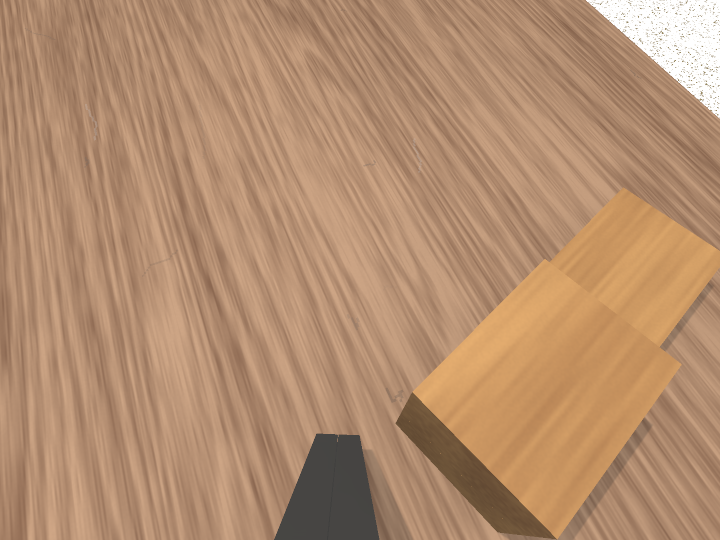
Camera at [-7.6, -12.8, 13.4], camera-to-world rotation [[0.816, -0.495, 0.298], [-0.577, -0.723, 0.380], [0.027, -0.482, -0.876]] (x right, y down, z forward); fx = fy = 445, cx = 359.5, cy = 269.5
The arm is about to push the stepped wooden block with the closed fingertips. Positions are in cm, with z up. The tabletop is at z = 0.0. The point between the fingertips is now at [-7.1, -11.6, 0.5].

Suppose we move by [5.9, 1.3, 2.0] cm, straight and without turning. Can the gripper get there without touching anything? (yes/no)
no
